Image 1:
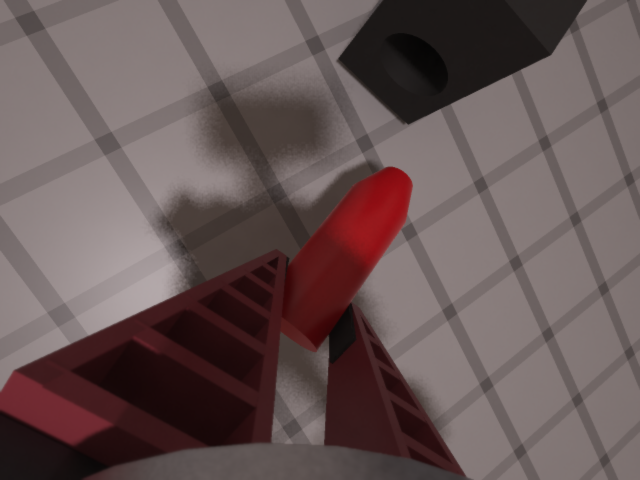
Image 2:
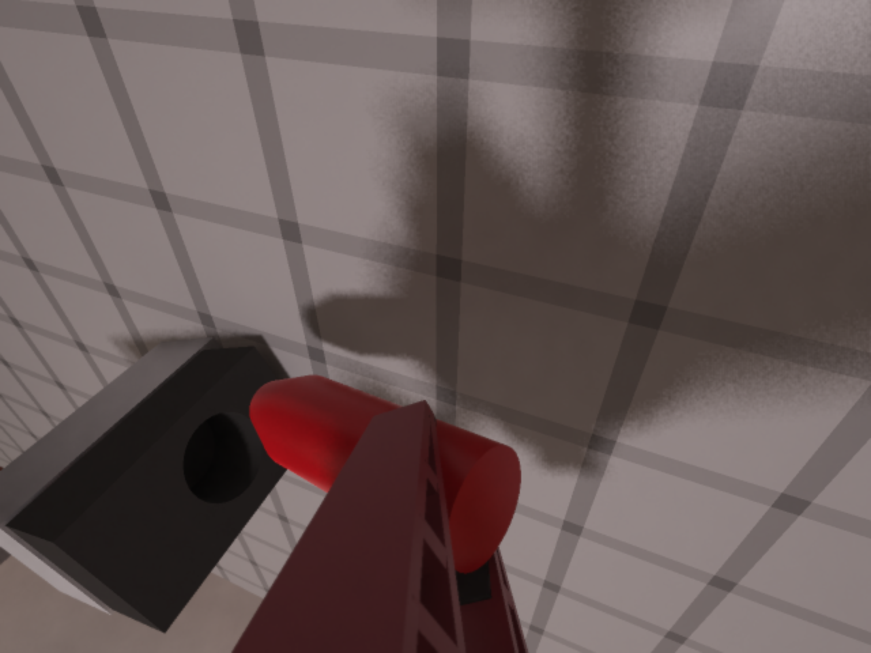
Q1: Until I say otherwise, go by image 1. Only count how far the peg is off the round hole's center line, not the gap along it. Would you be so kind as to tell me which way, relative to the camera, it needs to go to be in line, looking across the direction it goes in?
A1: Toward the camera
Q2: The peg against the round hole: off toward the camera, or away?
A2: away
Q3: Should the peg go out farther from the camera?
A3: No
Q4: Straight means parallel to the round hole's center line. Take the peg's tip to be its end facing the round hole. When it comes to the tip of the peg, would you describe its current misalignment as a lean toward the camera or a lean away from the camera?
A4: Away
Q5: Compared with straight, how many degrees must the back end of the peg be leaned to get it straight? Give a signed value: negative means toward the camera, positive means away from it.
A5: +15°
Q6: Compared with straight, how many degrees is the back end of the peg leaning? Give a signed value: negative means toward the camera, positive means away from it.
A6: -15°
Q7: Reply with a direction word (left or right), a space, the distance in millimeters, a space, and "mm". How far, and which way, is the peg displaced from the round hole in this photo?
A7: right 21 mm
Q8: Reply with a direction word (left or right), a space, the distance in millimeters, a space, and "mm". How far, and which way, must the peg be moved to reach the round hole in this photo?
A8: left 21 mm
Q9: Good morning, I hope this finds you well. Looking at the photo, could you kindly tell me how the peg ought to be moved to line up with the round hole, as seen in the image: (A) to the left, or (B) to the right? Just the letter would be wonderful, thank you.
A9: A
